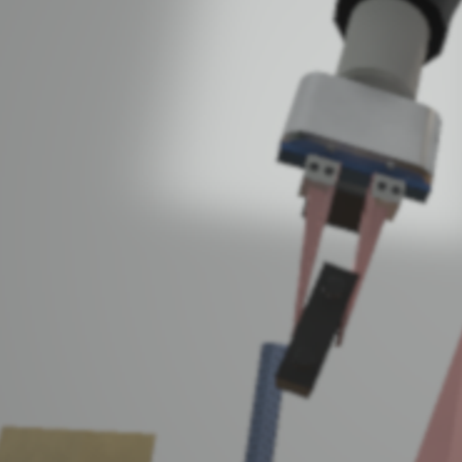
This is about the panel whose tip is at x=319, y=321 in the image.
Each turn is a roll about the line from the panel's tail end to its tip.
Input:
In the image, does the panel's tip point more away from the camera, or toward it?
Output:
toward
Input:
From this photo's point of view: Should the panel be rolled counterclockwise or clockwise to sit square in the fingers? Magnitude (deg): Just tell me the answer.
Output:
counterclockwise, 8°
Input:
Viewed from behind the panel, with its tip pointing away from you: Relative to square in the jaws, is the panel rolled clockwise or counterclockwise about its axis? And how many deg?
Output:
counterclockwise, 8°
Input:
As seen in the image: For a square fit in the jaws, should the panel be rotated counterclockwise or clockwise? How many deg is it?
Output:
counterclockwise, 8°
